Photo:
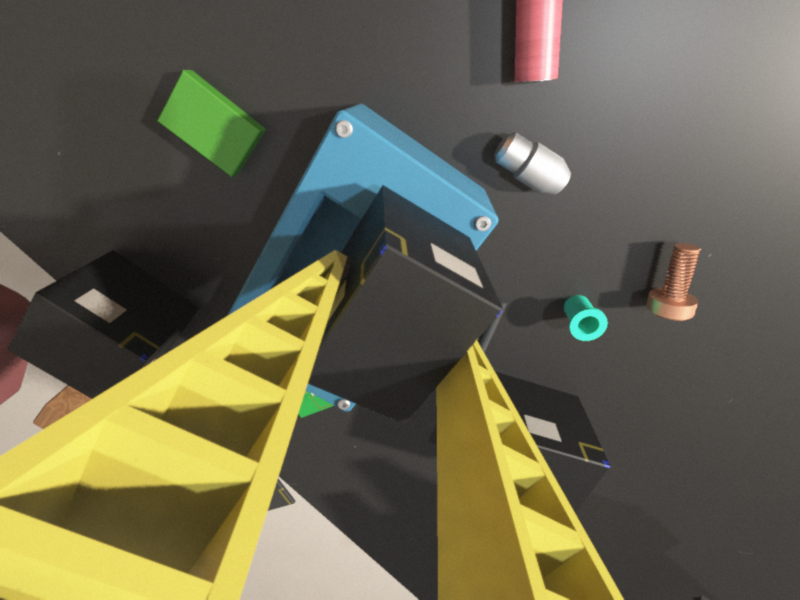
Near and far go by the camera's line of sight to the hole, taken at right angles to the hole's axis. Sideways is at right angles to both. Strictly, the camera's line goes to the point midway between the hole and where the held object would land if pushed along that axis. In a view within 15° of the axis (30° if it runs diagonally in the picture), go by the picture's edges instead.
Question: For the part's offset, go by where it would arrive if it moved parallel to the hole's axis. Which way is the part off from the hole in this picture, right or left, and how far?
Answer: Right, 21.7 mm
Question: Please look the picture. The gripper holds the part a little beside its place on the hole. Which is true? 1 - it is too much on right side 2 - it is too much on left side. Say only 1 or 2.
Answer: 1
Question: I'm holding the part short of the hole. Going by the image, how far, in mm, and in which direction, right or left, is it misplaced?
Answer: 21.7 mm, right
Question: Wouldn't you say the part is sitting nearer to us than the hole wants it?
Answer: Yes
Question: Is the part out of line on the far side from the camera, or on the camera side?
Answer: On the camera side, 15.8 mm.
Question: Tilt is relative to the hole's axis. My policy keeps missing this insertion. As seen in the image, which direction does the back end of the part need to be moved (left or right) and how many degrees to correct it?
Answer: Left, 7 degrees
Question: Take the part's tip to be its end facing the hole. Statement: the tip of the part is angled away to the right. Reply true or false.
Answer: false
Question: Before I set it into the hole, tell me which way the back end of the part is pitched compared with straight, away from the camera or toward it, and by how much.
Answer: Away from the camera by 2°
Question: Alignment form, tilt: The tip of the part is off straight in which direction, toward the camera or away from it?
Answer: The tip is off straight by 2° toward the camera.
